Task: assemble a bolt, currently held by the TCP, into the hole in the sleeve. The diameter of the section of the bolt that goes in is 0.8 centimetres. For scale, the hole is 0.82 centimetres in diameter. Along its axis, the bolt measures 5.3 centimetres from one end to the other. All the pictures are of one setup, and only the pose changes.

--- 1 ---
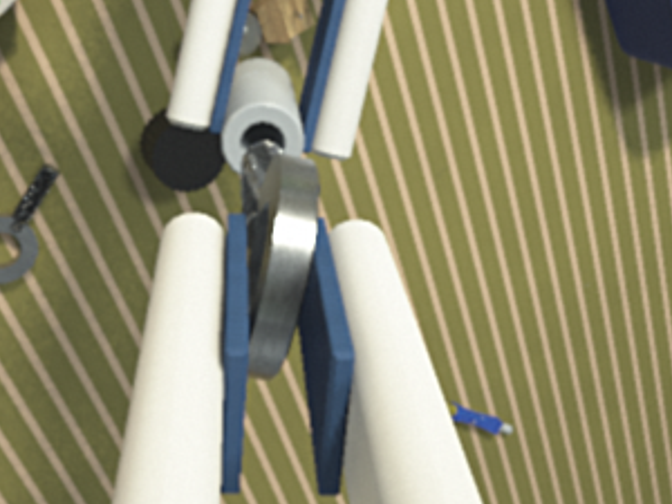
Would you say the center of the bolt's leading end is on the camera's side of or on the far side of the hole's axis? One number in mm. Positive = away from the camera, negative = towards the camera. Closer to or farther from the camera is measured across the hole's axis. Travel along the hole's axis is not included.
0.0
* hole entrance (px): (262, 143)
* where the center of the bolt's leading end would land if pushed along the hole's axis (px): (262, 143)

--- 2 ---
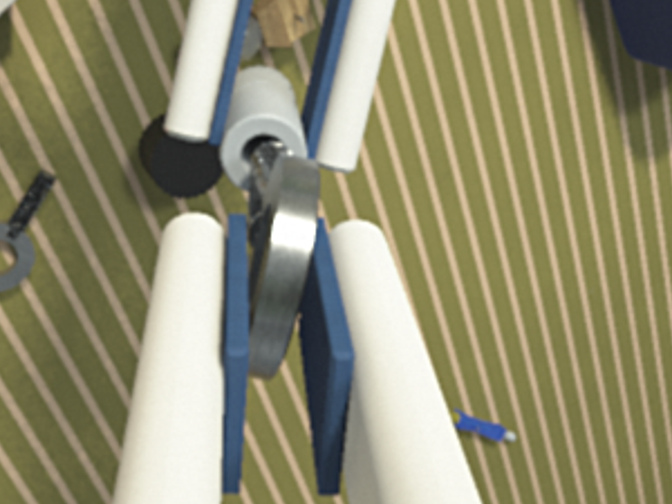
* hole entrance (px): (263, 156)
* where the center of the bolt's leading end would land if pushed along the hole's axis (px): (272, 155)

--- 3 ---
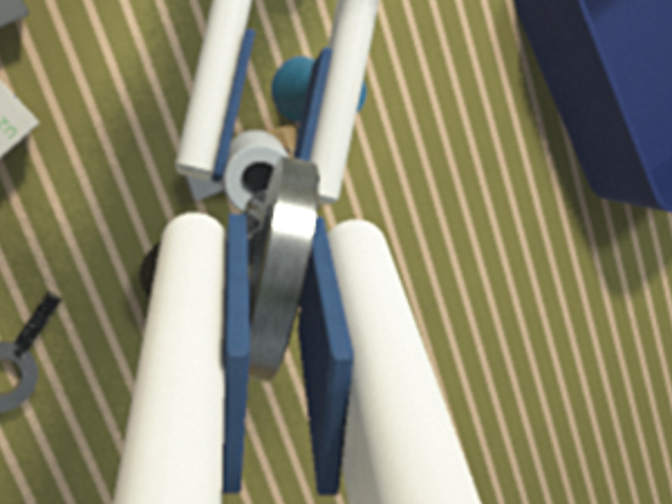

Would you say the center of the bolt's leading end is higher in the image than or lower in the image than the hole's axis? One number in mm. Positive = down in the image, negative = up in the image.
1.3
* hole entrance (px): (260, 180)
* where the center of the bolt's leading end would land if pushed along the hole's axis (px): (260, 187)

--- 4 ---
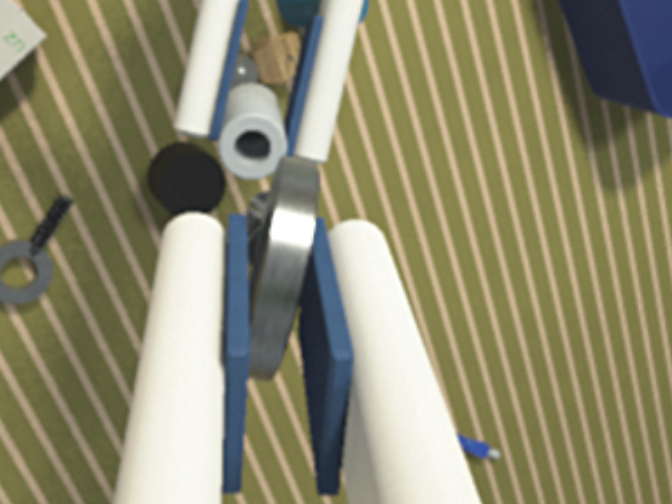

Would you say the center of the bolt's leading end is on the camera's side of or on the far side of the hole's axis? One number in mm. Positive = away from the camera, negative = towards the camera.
-0.3
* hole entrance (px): (252, 147)
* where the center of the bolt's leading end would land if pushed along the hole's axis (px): (262, 145)

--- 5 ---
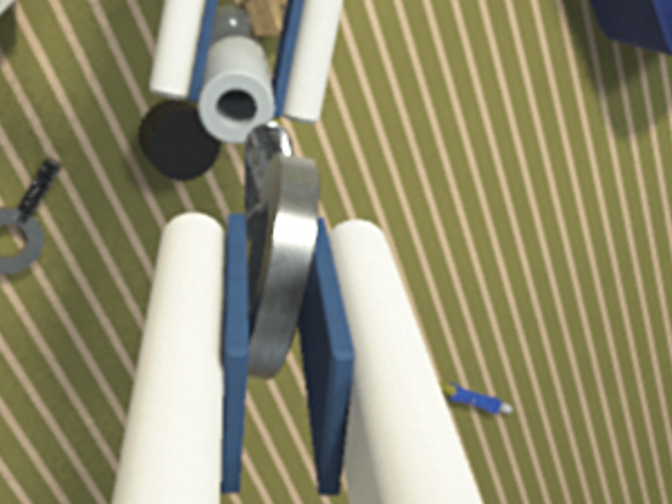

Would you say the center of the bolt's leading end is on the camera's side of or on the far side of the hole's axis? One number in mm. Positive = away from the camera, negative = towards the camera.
-1.8
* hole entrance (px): (236, 108)
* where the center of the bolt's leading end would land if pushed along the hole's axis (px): (263, 98)
